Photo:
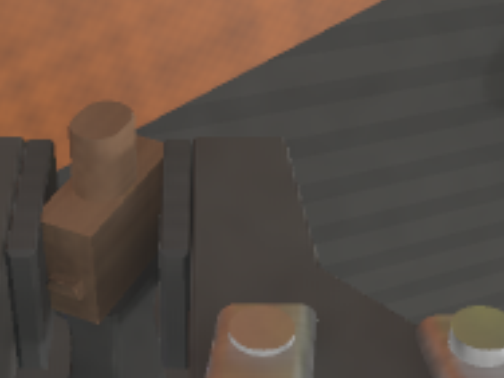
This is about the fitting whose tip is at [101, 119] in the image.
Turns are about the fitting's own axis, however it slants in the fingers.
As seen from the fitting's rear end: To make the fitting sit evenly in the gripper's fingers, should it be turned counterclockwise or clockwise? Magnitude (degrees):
Clockwise, 26°
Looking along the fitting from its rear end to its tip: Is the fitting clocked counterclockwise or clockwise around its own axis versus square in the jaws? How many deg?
Counterclockwise, 26°
